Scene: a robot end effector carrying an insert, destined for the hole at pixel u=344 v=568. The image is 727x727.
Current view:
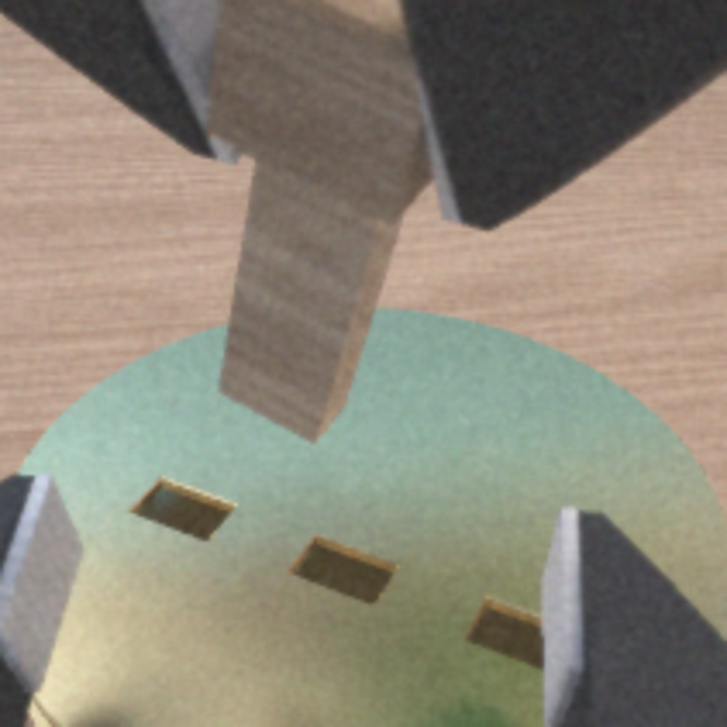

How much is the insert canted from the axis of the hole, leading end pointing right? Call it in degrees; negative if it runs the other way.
-11

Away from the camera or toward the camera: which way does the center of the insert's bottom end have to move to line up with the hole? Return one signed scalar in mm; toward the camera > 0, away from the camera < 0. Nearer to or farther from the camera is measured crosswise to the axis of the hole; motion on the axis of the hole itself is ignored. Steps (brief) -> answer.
Leading end at [282, 399], hole at [344, 568]
Gap along the axis ≈ 42.5 mm
Pushed straight in, it lands at [291, 602]
Its miss has a component of 33.4 px toward the camera
Scale that way ≈ 4.45 px/mm
Offset = 33.4 / 4.45 = 7.5 mm
=> -7.5

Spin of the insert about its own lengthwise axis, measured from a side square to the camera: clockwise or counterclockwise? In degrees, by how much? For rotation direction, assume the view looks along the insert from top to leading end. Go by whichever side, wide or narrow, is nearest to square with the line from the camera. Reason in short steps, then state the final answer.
Across its leading end, its midline runs from [235, 373] to [330, 425]
Square to the camera, that would run from [228, 385] to [336, 412]
So it's rolled about 20° clockwise
=> Clockwise, 20°

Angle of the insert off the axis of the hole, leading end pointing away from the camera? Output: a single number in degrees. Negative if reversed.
8
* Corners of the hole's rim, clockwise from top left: [316, 534], [398, 564], [374, 603], [289, 571]
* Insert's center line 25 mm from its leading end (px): [317, 249]
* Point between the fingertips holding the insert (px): [368, 128]
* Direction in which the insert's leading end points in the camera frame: [-0.25, 0.59, 0.77]
